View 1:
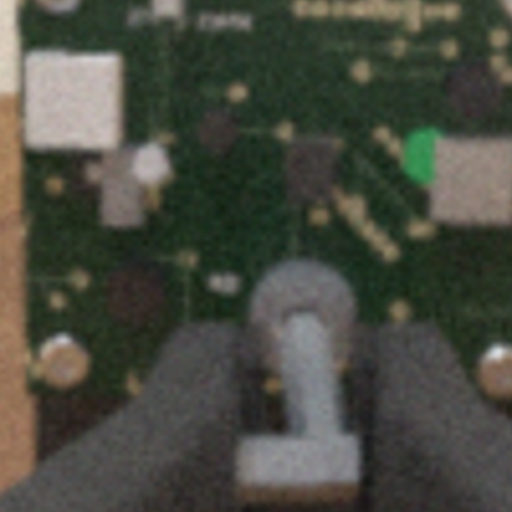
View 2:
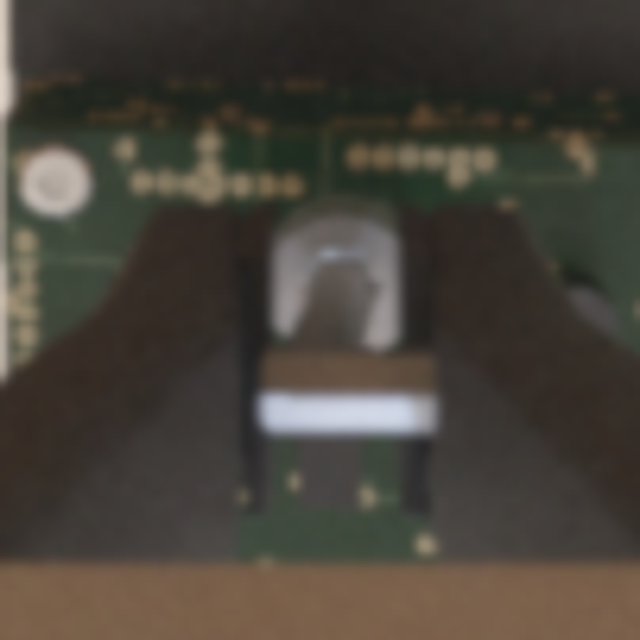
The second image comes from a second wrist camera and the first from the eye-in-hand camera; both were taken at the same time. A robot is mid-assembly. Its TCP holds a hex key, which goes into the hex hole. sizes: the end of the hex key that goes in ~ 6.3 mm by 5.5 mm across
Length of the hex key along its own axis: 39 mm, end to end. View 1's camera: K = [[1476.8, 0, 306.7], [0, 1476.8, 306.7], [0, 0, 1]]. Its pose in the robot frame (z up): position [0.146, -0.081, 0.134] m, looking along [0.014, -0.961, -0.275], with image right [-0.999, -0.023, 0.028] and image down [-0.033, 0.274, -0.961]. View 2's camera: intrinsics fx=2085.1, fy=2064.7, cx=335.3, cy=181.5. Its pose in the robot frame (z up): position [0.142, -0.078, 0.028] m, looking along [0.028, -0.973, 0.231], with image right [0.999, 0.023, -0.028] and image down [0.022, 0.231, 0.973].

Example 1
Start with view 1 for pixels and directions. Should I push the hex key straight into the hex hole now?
No. Tilt the hex key's rear end 3° left and 6° towards the camera, pivoting on its tip. Then slide it straight in.
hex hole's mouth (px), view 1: (303, 329)
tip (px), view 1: (303, 334)
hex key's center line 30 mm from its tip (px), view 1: (321, 443)
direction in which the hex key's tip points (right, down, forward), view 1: [-0.06, -0.37, 0.93]
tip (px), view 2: (340, 296)
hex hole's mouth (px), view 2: (341, 289)
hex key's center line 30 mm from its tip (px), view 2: (316, 370)
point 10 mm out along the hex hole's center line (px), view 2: (340, 321)
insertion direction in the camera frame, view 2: [0.01, -0.23, 0.97]
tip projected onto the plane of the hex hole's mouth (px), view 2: (341, 289)
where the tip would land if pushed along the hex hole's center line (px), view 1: (303, 329)
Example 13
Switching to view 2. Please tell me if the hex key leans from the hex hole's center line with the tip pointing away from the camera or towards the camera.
away
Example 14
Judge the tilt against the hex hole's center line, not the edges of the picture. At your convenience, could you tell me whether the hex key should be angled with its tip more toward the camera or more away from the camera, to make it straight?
Toward
